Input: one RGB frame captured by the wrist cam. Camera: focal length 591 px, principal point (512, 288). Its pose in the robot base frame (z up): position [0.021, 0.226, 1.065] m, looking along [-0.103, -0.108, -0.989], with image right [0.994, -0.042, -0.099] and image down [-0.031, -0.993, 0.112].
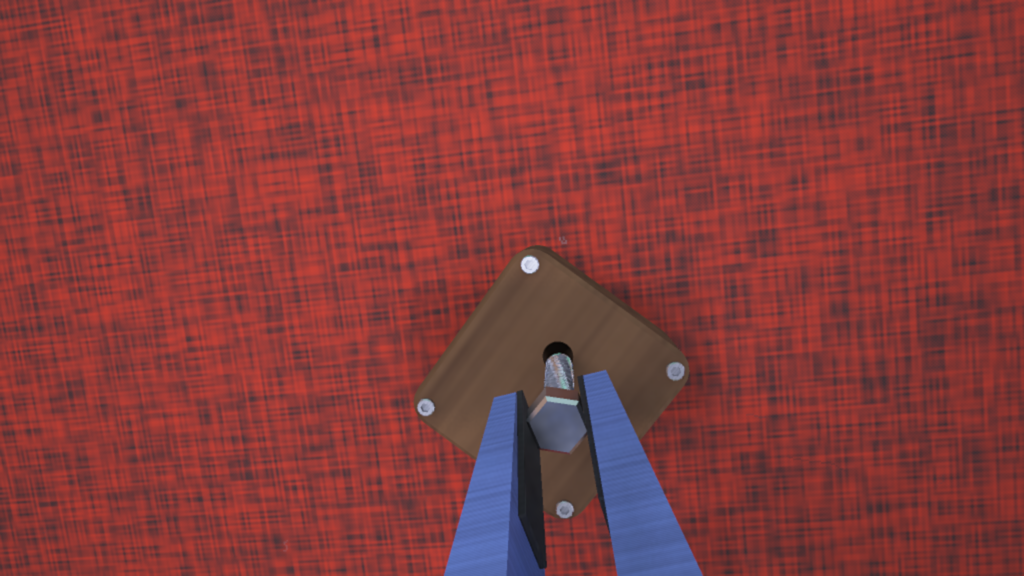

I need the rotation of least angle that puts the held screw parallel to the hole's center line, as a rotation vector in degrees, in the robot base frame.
[-3, -1, 0]
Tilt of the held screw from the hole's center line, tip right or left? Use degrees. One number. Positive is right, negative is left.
-1
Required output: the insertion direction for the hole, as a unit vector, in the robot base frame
[0.00, 0.00, -1.00]
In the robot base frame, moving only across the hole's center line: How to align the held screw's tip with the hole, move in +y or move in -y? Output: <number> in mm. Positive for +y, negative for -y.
2
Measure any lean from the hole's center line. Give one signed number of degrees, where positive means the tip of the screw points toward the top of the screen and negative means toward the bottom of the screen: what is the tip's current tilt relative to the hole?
3
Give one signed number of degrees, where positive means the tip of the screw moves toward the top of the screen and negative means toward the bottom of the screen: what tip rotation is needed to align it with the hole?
-3
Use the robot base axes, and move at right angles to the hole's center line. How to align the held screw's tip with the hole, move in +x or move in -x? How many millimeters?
0 mm
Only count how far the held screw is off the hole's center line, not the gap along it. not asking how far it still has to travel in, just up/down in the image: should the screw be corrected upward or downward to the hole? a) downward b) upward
b
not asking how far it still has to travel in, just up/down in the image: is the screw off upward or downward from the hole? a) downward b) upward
a
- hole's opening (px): (557, 356)
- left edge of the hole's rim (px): (542, 356)
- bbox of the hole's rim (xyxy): [542, 341, 573, 371]
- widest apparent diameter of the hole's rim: 31 px
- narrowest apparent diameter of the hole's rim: 30 px
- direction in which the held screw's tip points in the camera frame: [0.08, -0.16, 0.98]
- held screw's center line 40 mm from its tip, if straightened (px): (555, 408)
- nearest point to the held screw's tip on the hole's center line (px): (557, 360)
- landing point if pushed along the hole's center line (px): (559, 362)
